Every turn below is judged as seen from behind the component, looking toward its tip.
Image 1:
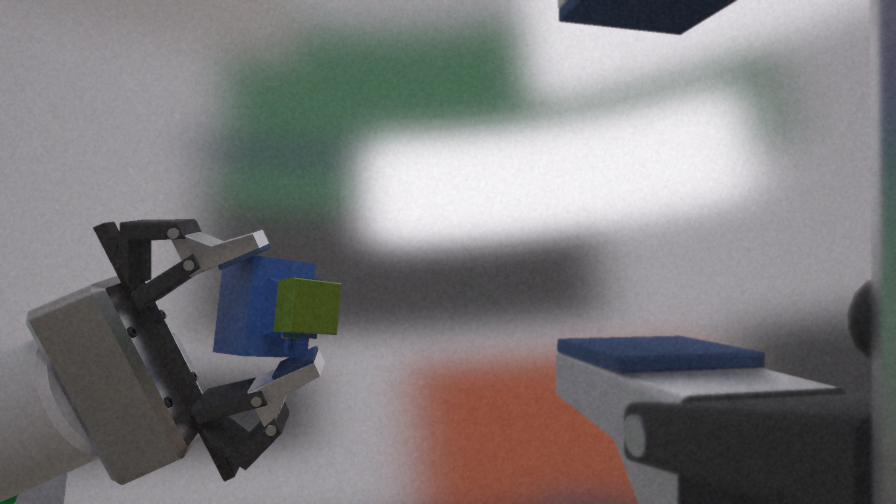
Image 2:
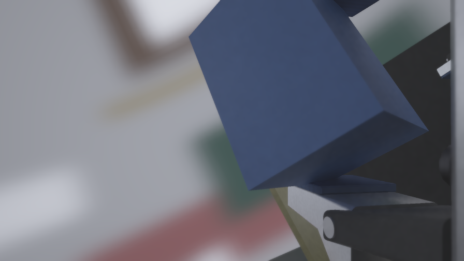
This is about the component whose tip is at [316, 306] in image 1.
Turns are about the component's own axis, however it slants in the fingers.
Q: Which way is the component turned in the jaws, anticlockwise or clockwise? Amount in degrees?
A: anticlockwise, 31°
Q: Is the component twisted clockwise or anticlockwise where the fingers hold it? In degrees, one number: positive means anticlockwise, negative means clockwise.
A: 31
